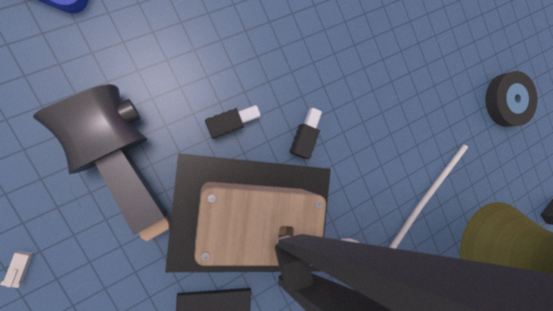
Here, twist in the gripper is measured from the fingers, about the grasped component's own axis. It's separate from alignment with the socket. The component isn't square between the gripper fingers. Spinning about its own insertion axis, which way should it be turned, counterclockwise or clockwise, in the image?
clockwise

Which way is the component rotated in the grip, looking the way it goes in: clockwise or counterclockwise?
counterclockwise

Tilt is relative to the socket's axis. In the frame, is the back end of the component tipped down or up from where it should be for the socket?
down

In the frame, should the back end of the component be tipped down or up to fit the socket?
up

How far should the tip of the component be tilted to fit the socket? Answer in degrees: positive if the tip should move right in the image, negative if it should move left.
-7°

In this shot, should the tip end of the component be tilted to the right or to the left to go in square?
It should be tilted to the left.

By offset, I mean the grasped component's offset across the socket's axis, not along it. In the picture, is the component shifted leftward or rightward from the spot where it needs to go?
It's shifted leftward.

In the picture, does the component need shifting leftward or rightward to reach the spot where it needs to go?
It needs shifting rightward.

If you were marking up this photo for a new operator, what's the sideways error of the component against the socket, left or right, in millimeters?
Left, 1.2 mm

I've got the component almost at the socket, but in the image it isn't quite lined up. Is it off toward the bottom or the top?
bottom

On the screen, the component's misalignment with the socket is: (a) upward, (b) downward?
(b) downward

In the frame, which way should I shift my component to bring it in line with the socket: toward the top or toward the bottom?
top

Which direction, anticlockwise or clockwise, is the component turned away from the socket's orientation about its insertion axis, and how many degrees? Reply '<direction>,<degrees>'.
anticlockwise,20
